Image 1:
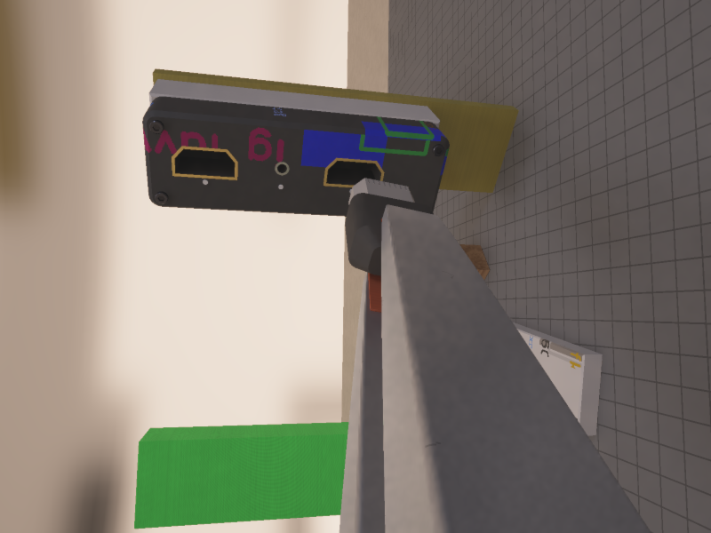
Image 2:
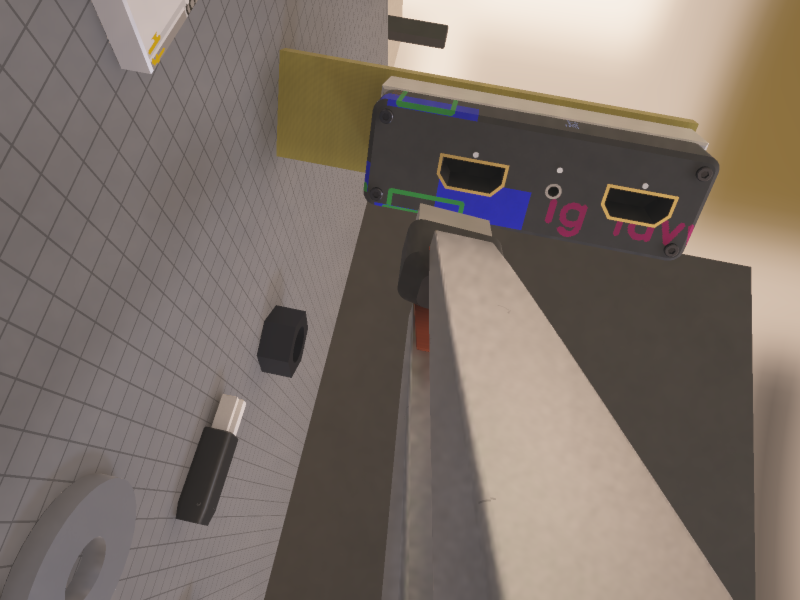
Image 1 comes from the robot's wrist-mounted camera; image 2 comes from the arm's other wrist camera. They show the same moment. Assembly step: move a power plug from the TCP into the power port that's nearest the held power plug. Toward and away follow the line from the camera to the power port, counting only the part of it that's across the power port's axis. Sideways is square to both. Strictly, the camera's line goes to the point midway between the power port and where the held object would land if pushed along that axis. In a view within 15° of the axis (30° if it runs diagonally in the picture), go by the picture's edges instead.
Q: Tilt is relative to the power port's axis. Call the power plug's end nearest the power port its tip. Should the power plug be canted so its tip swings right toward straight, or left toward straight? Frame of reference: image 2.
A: Right
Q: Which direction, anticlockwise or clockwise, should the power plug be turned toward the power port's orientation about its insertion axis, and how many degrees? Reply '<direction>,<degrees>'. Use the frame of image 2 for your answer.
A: anticlockwise,6
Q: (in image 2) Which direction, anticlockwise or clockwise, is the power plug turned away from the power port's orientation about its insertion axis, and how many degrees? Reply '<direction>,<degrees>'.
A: clockwise,6
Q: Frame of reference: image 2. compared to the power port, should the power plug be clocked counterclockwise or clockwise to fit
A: counterclockwise
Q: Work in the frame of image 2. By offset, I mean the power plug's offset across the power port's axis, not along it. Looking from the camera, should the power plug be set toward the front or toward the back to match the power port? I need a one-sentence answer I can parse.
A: It should be set toward the front.
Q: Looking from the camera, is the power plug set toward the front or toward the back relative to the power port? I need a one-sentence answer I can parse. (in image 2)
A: It is set toward the back.
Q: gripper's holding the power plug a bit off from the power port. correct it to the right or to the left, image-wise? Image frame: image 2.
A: to the right
